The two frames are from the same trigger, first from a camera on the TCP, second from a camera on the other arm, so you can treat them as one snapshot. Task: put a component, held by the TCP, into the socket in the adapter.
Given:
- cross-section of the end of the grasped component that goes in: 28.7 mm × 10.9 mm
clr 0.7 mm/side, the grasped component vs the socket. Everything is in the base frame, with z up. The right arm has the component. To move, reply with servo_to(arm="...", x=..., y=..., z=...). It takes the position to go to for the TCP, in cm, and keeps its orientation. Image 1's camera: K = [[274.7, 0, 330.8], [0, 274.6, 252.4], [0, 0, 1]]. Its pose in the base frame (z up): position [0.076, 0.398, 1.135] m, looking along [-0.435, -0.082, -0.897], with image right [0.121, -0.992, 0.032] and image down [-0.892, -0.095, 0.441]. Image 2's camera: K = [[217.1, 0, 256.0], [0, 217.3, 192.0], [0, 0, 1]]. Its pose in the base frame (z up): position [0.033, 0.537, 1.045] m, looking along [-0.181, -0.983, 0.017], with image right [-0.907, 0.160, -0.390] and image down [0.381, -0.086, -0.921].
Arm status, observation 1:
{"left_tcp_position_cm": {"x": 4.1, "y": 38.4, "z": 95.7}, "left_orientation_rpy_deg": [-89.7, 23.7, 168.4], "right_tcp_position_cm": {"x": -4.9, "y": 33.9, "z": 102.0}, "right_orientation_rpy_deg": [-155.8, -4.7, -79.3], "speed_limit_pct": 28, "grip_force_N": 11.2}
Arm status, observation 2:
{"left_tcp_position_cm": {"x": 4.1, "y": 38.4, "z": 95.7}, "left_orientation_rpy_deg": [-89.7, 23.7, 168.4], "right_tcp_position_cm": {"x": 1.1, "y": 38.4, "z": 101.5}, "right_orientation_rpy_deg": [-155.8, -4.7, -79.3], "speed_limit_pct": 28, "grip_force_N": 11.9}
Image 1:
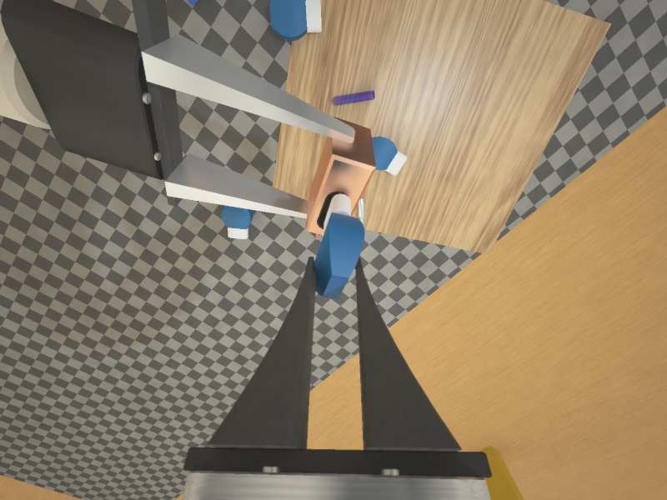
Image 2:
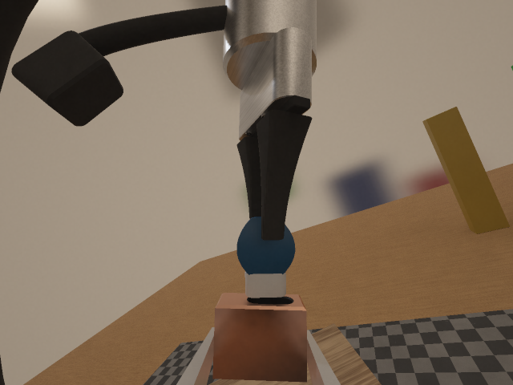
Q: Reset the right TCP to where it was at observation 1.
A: servo_to(arm="right", x=-4.9, y=33.9, z=102.0)

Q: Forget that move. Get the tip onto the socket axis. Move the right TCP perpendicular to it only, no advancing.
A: servo_to(arm="right", x=0.9, y=38.6, z=101.4)

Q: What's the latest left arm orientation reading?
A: [-89.7, 23.7, 168.4]

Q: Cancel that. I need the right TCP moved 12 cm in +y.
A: servo_to(arm="right", x=1.1, y=50.4, z=101.5)
